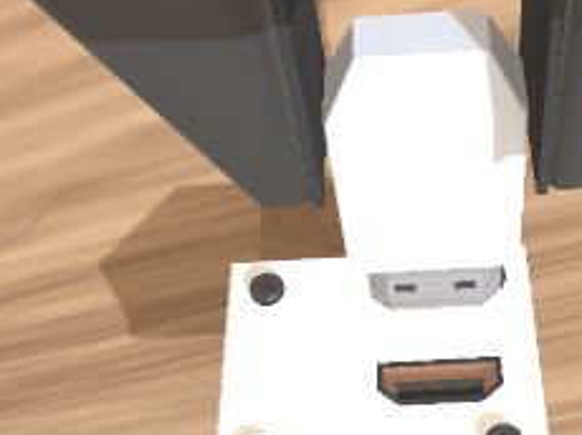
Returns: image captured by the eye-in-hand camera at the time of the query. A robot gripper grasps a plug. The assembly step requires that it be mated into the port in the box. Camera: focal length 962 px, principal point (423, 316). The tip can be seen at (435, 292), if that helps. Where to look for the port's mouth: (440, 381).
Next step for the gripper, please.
It's lined up and straight, so guide it straight in.
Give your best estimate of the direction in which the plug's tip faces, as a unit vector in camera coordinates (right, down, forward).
[0.04, 0.55, 0.83]
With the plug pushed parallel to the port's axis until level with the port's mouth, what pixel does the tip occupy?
(440, 380)
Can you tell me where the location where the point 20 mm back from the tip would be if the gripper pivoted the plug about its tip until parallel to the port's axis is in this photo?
(428, 167)
